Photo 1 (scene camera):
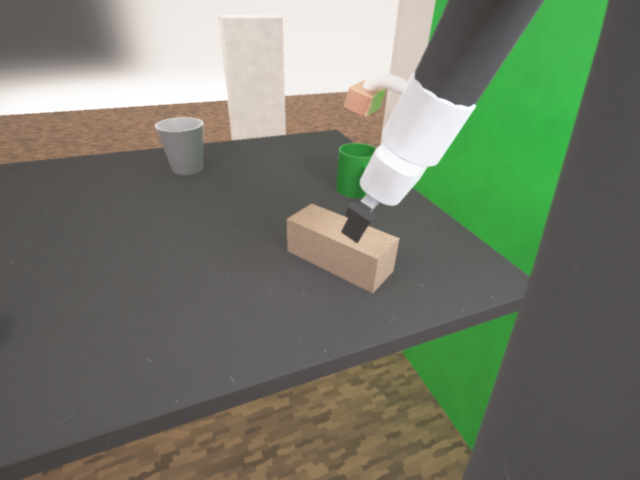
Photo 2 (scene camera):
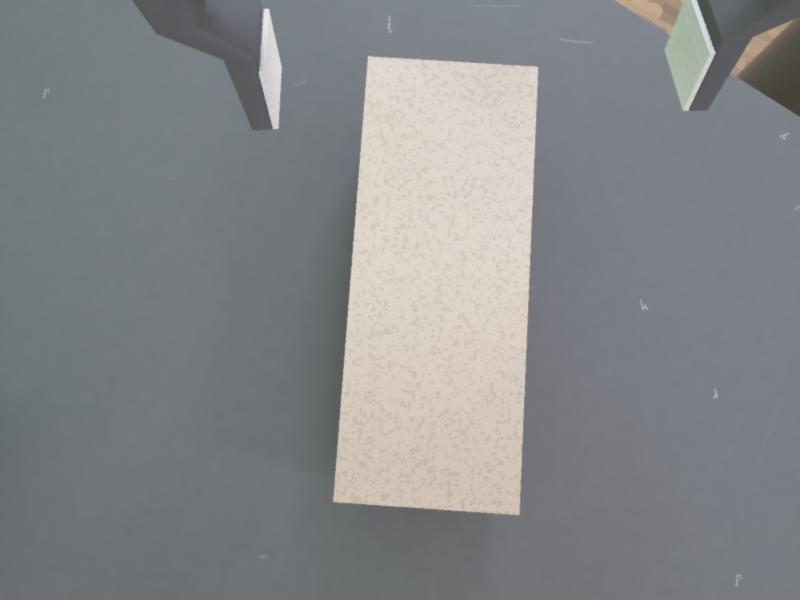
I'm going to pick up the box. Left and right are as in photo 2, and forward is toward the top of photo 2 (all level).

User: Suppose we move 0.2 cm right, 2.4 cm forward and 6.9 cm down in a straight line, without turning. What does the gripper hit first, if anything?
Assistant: Nothing
